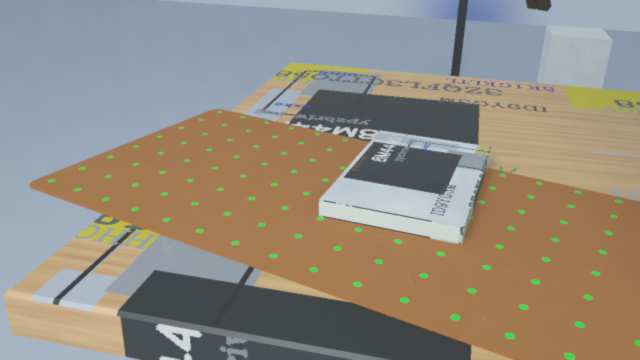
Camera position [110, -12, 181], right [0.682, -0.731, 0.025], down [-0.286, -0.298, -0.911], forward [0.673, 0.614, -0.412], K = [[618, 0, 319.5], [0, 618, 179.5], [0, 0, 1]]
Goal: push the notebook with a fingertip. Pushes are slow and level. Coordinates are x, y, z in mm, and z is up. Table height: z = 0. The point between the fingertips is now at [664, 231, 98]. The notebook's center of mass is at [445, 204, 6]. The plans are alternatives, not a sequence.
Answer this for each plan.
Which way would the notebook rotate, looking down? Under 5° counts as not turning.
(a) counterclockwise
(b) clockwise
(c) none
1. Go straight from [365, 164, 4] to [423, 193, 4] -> c
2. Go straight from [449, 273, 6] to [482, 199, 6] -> b
